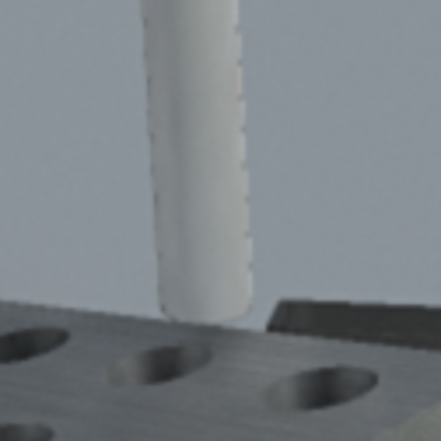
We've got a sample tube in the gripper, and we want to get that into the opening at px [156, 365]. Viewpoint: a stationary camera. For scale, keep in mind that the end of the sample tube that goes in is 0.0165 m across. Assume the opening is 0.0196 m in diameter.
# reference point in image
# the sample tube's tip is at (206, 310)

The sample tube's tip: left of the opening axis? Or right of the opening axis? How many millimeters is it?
10.7 mm right
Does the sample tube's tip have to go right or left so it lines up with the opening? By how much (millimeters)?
10.7 mm left
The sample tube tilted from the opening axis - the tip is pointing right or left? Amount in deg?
9.1° left
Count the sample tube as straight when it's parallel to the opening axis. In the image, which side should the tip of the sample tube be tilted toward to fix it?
Right
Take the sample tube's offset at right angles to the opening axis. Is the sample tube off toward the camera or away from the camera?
away from the camera
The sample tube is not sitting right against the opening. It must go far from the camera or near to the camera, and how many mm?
Near to the camera, by 15.4 mm.
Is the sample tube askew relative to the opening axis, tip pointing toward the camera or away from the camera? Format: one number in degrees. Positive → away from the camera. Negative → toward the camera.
+5.2
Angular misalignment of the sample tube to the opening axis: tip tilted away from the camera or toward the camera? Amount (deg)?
5.2° away
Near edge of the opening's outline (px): (160, 383)
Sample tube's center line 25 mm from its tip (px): (199, 178)
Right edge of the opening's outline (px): (212, 354)
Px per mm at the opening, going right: 5.8
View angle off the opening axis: 72.2°
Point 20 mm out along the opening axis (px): (131, 256)
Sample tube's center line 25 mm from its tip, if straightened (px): (175, 177)
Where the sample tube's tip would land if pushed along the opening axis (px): (210, 327)
